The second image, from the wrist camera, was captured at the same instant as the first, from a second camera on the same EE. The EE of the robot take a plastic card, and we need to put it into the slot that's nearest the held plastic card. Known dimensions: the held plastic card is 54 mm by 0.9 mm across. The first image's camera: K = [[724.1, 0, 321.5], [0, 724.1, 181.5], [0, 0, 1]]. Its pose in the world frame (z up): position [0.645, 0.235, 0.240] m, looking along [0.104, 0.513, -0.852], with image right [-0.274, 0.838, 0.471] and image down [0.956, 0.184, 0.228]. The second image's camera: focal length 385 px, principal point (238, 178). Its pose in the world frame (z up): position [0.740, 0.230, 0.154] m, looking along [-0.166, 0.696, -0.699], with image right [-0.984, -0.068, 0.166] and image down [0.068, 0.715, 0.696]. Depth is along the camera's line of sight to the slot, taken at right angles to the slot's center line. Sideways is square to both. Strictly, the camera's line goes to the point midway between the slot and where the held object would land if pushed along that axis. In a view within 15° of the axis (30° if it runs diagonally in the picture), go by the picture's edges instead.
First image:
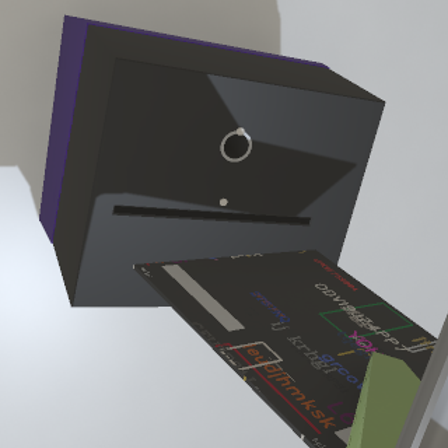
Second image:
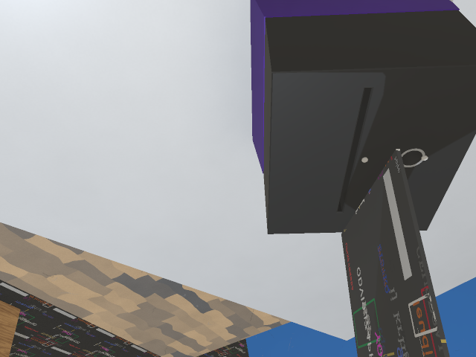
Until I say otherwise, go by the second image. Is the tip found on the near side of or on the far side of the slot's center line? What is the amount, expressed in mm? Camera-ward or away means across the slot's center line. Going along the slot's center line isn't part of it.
3.5 mm to the near side
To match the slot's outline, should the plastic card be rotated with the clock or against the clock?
against
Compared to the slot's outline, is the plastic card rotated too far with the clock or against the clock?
with
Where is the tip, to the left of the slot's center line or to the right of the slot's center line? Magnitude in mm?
0.1 mm left
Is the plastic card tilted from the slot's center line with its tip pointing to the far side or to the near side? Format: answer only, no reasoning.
Near side
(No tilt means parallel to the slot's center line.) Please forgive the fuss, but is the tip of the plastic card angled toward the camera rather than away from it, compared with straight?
Yes
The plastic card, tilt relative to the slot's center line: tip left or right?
Right
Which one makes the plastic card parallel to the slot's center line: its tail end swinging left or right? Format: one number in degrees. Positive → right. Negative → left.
6
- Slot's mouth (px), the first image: (219, 216)
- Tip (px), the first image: (233, 257)
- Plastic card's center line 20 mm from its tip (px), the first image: (285, 300)
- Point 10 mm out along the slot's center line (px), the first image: (232, 233)
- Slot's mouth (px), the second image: (352, 159)
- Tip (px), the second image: (364, 199)
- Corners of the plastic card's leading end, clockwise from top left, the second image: (393, 151), (397, 151), (344, 232), (342, 232)
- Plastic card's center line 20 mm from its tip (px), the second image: (375, 267)
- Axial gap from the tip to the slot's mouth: 20.7 mm
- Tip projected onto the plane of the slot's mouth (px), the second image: (349, 152)
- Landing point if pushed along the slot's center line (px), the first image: (207, 220)
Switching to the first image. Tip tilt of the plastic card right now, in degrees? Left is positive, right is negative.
+10°
